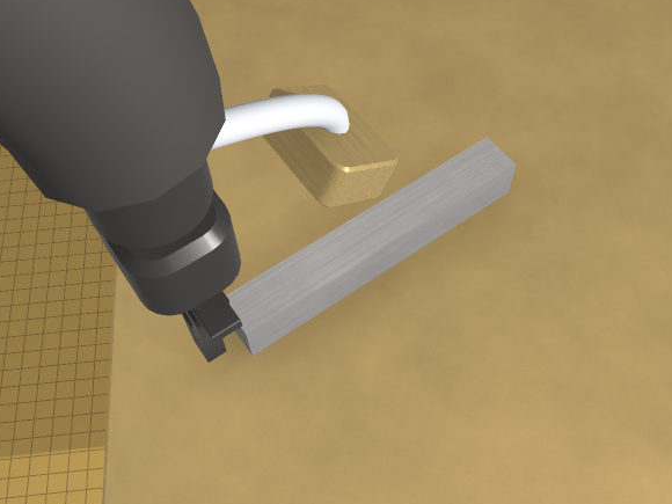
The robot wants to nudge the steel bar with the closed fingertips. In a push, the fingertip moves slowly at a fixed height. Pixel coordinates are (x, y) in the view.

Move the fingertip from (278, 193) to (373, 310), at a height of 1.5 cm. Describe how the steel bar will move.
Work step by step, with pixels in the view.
In the view, it goes mostly down.
The center of mass is at (374, 241).
The push's line passes left of the center of mass.
Pushing down, left of the center of mass, turns it counterclockwise.
Answer: It slides, and turns counterclockwise by about 35° (seen from above).
